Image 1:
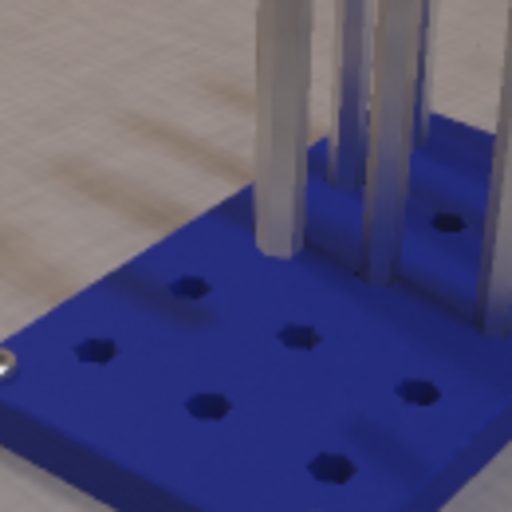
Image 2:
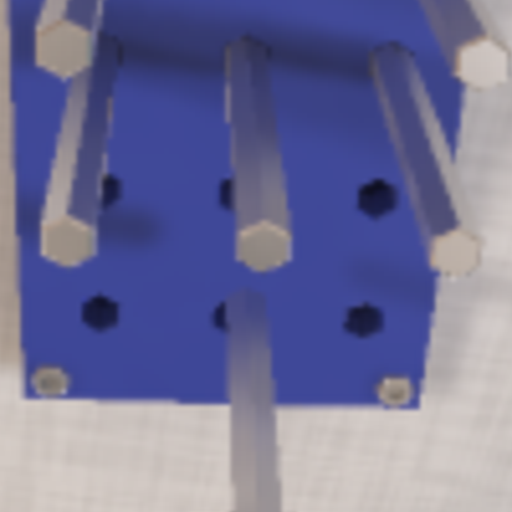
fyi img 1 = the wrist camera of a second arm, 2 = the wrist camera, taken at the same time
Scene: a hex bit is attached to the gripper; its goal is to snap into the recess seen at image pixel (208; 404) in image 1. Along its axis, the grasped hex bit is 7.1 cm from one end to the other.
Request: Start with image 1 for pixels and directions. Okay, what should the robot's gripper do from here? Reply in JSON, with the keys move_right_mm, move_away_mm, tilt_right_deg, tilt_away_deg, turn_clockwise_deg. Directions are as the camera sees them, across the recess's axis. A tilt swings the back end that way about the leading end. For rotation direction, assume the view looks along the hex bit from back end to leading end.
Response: {"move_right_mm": -10.5, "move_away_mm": -13.0, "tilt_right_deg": 0, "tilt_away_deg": 0, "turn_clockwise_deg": 5}
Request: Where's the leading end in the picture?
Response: x=279, y=248
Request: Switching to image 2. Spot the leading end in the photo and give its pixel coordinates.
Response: x=245, y=304
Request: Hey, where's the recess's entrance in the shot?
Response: x=232, y=318
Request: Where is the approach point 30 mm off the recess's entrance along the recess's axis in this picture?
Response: x=236, y=418
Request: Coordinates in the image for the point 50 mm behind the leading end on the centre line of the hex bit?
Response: x=257, y=510
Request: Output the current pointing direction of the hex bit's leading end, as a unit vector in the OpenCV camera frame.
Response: [0.04, -0.53, 0.85]
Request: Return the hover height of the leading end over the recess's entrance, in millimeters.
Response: 21.7 mm
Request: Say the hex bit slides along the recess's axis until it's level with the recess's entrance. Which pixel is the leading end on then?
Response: x=241, y=238
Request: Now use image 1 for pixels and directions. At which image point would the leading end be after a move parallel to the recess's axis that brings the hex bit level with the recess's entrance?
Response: x=274, y=360
